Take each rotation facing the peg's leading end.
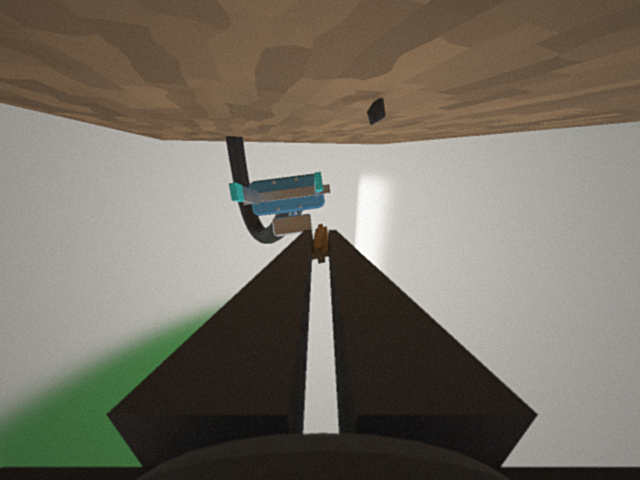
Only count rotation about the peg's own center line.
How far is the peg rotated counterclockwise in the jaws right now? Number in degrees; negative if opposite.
-13
